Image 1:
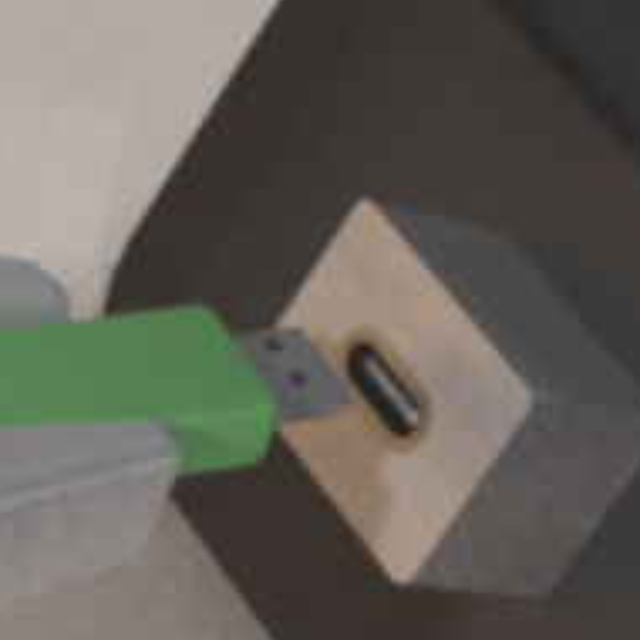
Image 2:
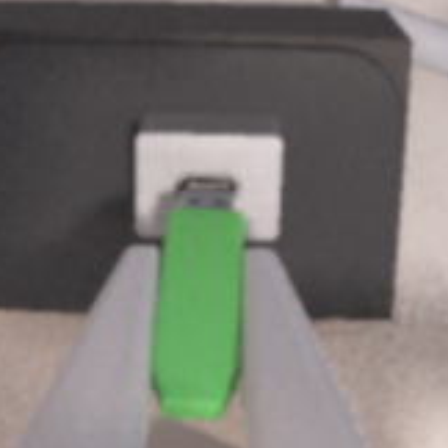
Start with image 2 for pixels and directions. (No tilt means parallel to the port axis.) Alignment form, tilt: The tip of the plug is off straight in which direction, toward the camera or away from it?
The tip is off straight by 19.0° toward the camera.
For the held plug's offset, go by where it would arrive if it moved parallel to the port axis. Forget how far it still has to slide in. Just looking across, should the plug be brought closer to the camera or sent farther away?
farther away
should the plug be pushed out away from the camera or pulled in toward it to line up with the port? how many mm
pushed out away from the camera, 0.7 mm
